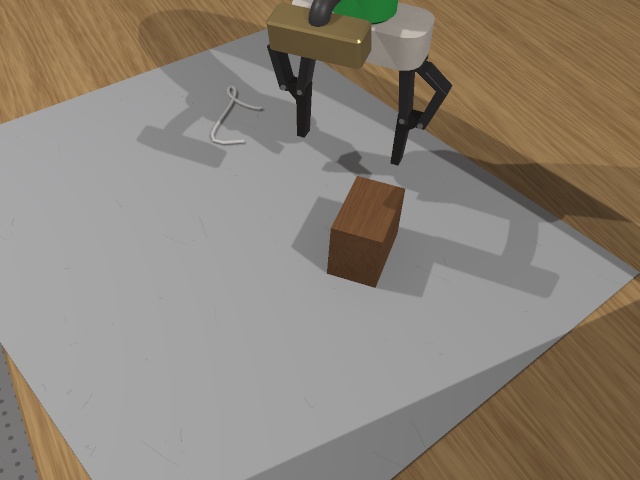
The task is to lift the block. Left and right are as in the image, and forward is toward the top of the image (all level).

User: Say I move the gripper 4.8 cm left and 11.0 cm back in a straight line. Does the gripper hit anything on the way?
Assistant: Yes.
